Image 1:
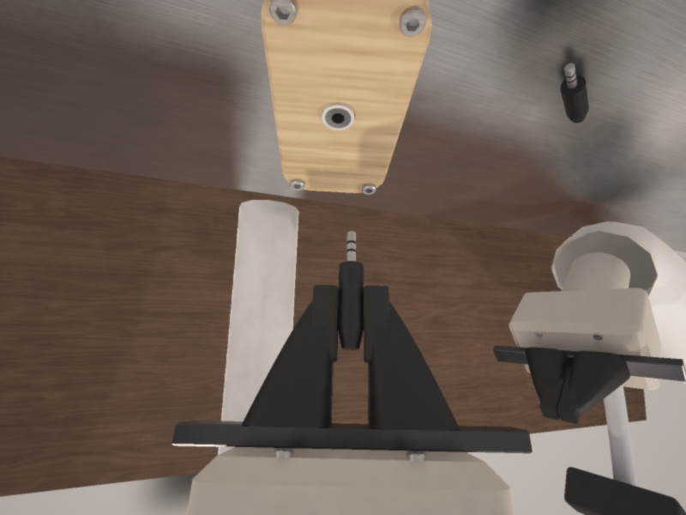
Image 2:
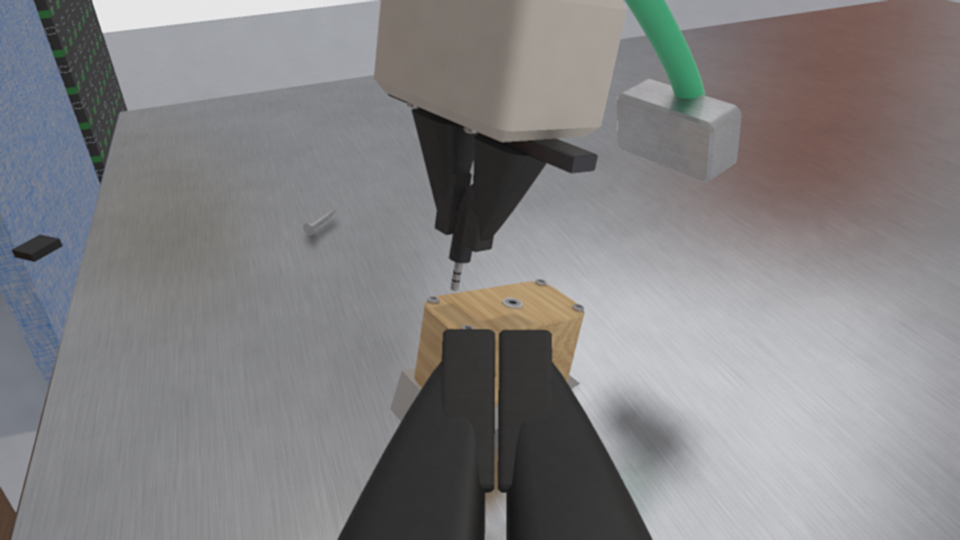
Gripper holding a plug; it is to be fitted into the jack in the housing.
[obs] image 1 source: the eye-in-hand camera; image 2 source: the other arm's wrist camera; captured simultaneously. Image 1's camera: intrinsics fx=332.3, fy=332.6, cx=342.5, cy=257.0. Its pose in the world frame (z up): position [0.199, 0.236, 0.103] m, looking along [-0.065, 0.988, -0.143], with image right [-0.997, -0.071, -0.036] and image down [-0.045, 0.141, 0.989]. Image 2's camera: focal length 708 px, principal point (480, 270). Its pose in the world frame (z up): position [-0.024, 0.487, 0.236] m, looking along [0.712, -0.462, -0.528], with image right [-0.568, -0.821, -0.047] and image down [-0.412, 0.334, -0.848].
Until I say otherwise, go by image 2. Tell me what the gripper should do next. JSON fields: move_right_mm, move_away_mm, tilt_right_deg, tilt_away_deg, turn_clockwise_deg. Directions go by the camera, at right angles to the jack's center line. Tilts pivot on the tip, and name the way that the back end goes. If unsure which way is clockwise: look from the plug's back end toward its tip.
{"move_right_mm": 26.3, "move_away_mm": 33.0, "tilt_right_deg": -1, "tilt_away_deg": -1, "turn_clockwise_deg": 0}
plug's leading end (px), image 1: (351, 232)
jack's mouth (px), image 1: (338, 118)
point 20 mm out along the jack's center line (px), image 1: (336, 174)
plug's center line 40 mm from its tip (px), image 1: (350, 335)
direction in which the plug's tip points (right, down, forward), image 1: [0.02, -0.91, 0.40]
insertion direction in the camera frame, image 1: [0.02, -0.92, 0.38]
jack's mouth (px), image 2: (512, 302)
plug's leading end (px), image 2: (454, 289)
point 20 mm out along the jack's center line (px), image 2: (520, 263)
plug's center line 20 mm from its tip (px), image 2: (462, 245)
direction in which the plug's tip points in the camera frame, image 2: [-0.17, 0.91, 0.38]
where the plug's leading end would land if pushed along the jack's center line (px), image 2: (448, 324)
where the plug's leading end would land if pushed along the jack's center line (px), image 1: (351, 196)

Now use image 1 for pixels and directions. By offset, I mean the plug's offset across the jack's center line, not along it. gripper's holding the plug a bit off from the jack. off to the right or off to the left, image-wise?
to the right

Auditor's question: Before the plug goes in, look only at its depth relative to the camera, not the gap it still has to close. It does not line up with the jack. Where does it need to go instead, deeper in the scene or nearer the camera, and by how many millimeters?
Nearer the camera, 41.8 mm

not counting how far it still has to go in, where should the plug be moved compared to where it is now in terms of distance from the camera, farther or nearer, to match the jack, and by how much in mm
nearer, 41.8 mm
